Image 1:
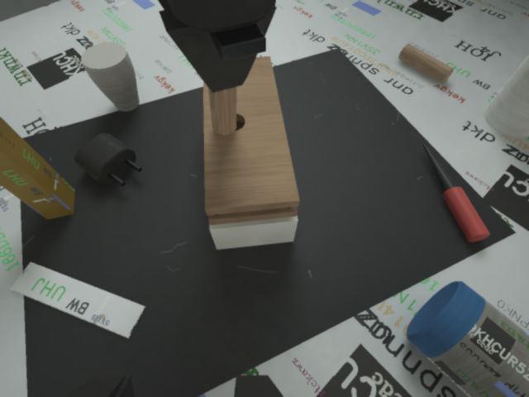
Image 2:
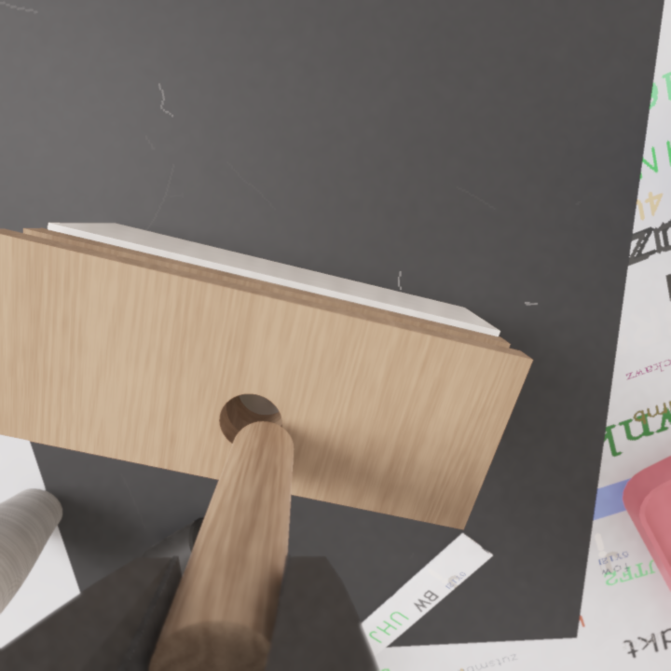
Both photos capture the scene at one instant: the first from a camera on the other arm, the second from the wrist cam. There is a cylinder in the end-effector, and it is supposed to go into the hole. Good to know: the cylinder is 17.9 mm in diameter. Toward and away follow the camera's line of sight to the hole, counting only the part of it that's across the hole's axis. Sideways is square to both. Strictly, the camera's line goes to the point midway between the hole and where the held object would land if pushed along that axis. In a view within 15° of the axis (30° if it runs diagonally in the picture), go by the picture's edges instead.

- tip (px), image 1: (224, 125)
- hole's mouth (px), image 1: (232, 122)
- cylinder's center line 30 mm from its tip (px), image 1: (222, 94)
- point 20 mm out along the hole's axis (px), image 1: (230, 101)
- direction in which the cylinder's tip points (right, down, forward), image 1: [-0.09, 0.47, 0.88]
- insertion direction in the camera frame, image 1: [0.00, 0.51, 0.86]
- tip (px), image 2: (263, 449)
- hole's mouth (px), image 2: (250, 422)
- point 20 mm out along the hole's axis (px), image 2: (233, 463)
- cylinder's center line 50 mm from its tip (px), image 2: (230, 604)
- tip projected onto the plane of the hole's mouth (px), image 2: (264, 444)
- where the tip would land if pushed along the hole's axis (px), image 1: (224, 128)

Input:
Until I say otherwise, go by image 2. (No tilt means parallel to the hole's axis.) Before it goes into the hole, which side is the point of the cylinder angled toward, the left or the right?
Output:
It's angled toward the left.

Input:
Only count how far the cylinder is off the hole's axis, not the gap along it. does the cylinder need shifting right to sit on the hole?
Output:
no

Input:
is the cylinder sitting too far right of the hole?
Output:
yes

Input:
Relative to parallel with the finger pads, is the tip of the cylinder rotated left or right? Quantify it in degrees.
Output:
left, 4.5 degrees

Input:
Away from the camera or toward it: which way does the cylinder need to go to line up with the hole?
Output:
toward

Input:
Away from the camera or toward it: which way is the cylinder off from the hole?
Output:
away

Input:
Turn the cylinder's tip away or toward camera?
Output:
toward

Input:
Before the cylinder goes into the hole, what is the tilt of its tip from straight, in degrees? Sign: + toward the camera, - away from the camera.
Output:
-4.9°
